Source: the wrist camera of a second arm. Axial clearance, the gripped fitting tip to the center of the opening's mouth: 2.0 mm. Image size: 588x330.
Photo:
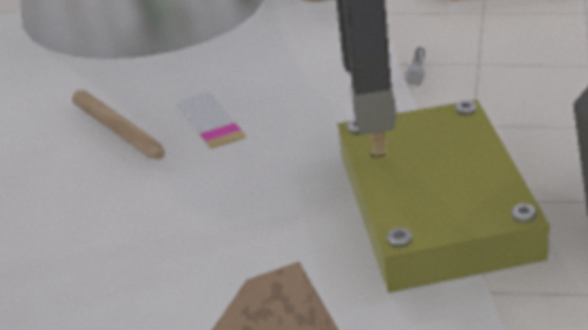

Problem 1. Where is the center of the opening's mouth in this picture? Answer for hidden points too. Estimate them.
(378, 154)
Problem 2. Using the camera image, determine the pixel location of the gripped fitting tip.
(379, 152)
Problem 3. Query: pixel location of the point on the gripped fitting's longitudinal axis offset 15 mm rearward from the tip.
(374, 113)
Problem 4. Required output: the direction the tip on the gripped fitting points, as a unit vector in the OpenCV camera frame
[0.03, 0.64, 0.77]
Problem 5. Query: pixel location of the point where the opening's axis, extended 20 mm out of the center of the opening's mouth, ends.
(372, 96)
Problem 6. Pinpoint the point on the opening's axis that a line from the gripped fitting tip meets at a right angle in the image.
(377, 149)
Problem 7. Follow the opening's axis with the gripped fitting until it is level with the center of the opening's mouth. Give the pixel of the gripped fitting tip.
(380, 157)
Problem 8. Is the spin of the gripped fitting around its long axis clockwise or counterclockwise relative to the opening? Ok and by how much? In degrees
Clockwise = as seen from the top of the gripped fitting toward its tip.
Unclear from this view: probably between 18 degrees clockwise and 43 degrees counterclockwise. I'd look again from closer, or from another side.
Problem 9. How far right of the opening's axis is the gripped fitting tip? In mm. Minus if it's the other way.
1
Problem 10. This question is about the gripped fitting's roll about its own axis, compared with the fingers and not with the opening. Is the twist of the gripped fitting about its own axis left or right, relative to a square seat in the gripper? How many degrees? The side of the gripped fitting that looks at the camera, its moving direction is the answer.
Can't tell exactly from this view: probably between 53 degrees left and 8 degrees right. I'd look again from closer, or from another side.
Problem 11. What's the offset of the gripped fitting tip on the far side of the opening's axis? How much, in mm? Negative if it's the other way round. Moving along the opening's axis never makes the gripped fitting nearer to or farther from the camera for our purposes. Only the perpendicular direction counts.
-2
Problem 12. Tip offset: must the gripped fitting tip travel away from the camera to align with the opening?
yes
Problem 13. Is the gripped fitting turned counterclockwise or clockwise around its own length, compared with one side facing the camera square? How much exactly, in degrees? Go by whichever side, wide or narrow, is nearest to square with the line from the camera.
Hard to tell from this view: probably between 26 degrees clockwise and 35 degrees counterclockwise. I'd look again from closer, or from another side.
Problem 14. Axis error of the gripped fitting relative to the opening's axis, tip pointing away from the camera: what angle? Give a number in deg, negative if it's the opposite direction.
9
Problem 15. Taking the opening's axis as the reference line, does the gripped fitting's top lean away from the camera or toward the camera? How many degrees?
9 degrees toward
